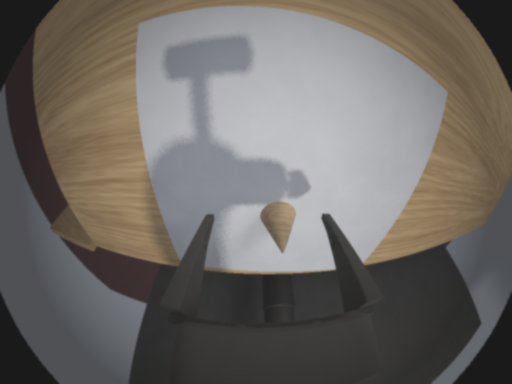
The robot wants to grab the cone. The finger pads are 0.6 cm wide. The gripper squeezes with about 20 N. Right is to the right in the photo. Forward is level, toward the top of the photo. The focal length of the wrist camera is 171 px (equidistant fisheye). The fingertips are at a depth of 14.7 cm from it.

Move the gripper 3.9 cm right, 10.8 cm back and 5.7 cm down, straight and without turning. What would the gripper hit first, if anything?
The table

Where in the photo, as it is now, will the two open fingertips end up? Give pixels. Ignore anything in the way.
(257, 241) and (317, 239)

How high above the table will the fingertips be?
-1.6 cm
